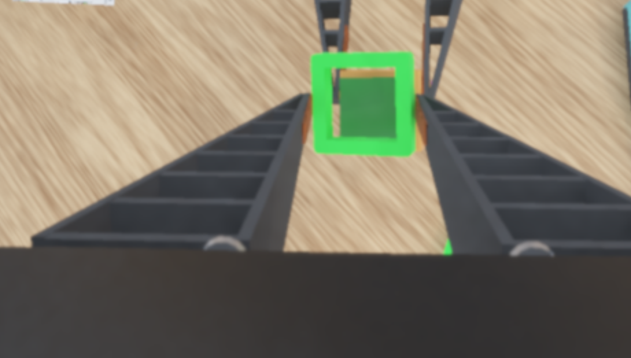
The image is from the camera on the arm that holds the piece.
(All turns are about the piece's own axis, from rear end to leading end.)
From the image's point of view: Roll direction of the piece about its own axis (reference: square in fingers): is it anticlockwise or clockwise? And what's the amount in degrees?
Anticlockwise, 2.2°
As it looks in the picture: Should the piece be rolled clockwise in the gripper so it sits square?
Yes
